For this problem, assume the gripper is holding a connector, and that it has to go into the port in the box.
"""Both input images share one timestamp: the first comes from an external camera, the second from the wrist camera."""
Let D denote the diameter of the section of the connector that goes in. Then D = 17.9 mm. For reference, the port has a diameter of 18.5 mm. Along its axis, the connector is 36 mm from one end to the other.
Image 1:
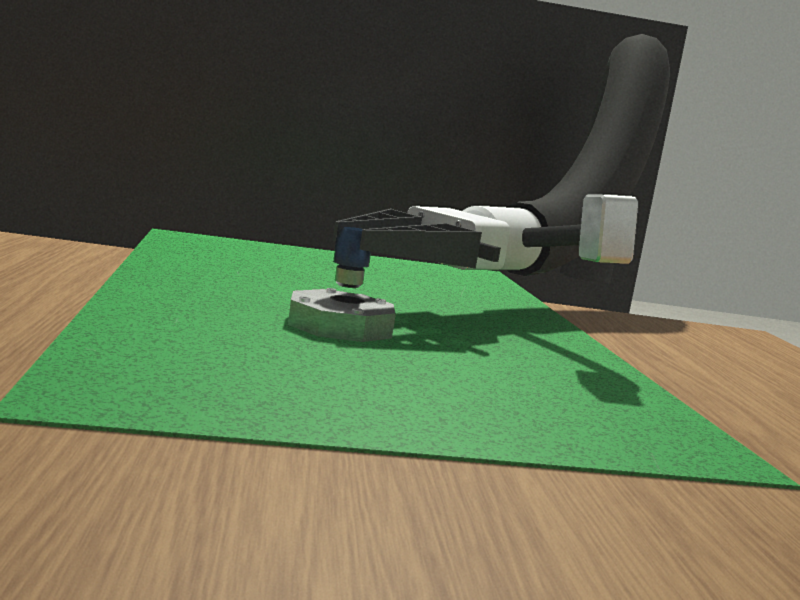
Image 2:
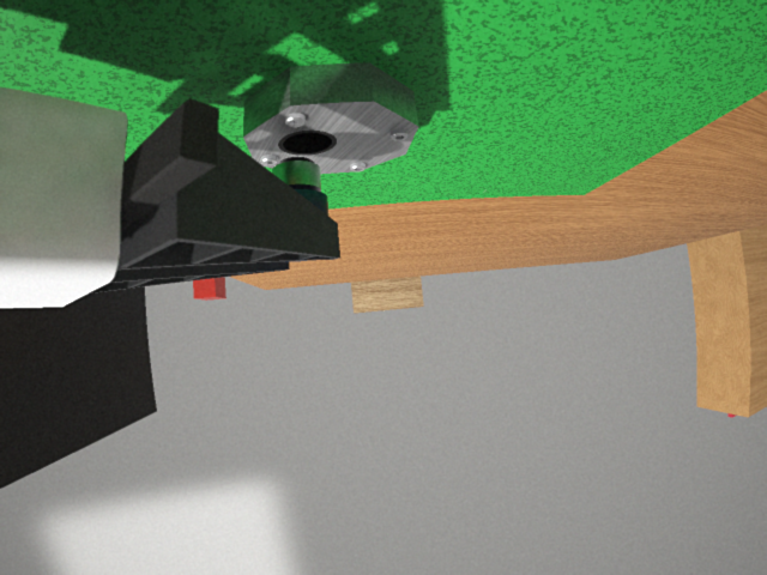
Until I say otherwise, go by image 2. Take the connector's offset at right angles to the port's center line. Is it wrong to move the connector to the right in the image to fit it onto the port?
No
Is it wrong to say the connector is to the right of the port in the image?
Yes
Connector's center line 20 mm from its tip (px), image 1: (352,254)
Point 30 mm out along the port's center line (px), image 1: (354,251)
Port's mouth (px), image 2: (307,143)
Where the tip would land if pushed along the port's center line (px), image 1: (346,297)
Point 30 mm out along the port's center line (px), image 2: (311,220)
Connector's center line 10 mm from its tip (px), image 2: (296,188)
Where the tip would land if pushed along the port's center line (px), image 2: (295,145)
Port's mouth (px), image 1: (347,299)
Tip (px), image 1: (348,286)
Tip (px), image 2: (295,163)
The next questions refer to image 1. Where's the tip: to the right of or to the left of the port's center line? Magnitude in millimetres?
0.7 mm left
